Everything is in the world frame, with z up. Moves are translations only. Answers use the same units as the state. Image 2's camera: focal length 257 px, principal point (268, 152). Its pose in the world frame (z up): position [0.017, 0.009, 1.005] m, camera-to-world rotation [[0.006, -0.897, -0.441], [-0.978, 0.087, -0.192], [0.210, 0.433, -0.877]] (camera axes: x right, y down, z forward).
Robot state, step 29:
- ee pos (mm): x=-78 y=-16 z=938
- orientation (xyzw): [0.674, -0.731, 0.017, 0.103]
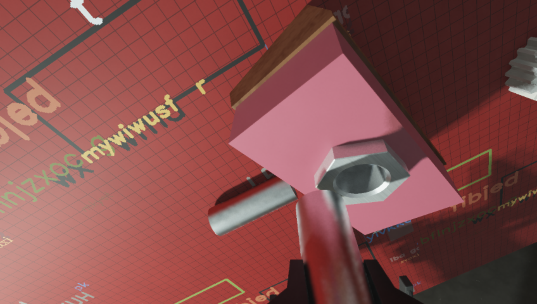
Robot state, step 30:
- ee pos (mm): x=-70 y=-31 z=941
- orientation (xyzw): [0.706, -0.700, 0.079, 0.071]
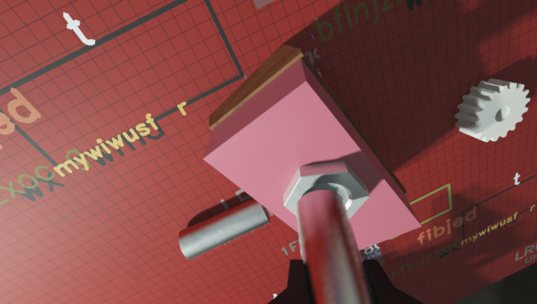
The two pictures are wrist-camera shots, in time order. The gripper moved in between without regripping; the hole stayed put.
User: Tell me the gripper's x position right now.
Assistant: -70
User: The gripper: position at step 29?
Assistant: x=-78 y=-16 z=938
